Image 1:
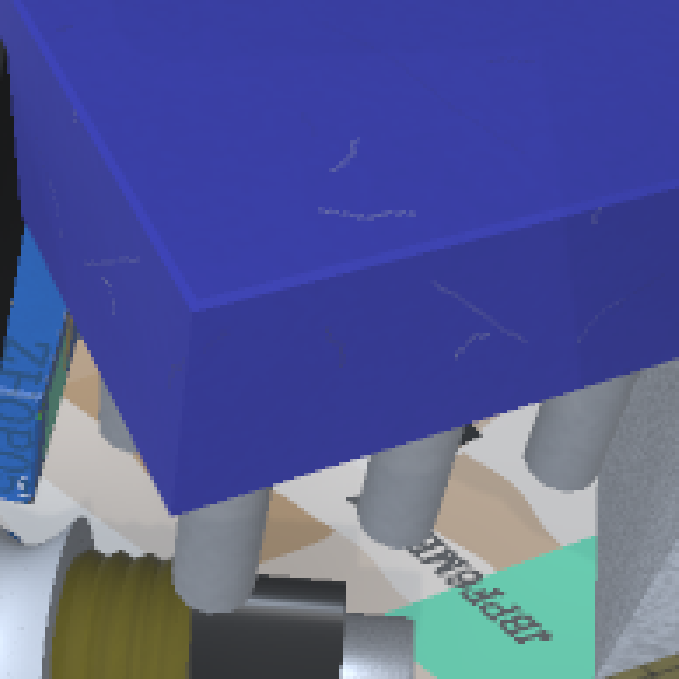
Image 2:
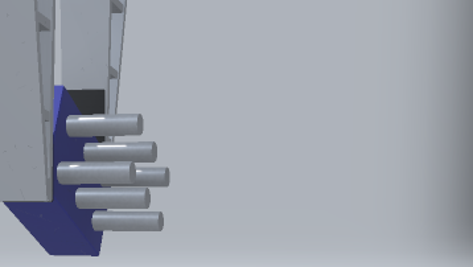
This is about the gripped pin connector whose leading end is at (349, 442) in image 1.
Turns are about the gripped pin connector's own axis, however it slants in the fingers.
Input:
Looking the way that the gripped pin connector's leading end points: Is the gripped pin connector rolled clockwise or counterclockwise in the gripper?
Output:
Counterclockwise
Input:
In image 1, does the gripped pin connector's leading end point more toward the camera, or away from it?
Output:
Away
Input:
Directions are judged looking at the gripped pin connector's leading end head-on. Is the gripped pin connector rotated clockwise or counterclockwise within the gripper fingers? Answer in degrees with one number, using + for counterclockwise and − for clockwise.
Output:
-24.5
